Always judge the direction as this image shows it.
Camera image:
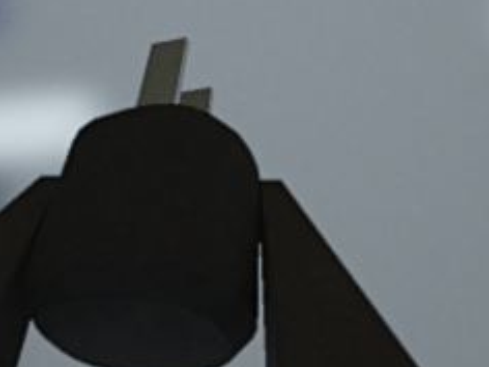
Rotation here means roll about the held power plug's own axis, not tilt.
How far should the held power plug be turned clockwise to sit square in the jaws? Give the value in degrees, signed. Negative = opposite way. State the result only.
19

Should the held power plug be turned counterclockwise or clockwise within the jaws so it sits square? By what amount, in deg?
Clockwise, 19 degrees
